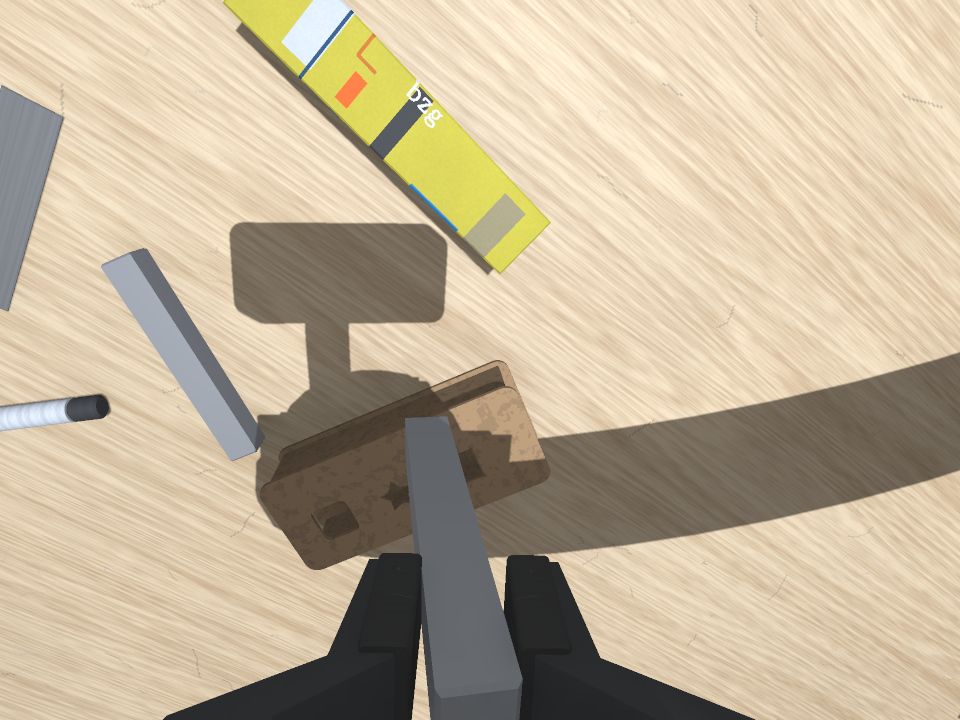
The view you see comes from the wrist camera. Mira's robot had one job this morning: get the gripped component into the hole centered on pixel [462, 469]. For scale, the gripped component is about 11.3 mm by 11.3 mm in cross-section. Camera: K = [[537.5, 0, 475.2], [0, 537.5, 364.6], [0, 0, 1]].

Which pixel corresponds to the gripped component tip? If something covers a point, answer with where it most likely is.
(425, 435)
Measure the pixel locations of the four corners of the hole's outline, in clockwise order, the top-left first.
(439, 462), (471, 449), (484, 476), (453, 489)
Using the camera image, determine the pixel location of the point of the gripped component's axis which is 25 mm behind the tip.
(434, 483)
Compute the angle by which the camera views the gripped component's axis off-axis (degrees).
27
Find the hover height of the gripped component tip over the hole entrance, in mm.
41.4
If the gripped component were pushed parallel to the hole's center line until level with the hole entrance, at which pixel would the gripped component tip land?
(427, 377)
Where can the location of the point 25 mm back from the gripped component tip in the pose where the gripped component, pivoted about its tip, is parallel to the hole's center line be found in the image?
(424, 486)
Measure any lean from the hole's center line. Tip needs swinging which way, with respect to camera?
Toward the camera.
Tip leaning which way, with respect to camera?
Away from the camera.
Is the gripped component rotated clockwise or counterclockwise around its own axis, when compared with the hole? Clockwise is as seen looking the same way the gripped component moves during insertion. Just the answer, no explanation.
clockwise
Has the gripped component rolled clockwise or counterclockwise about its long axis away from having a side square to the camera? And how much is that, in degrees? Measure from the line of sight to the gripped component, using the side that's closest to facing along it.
10° clockwise
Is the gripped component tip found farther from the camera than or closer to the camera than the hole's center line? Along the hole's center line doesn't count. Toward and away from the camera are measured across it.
closer
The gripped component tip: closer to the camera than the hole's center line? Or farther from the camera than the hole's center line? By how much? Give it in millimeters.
37.6 mm closer
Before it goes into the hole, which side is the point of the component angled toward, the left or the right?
It's angled toward the left.
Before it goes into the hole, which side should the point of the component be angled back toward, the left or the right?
It should be angled back toward the right.
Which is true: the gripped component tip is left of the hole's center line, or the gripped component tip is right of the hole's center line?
left
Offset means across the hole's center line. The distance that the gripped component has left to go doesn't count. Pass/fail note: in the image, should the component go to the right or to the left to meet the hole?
To the right
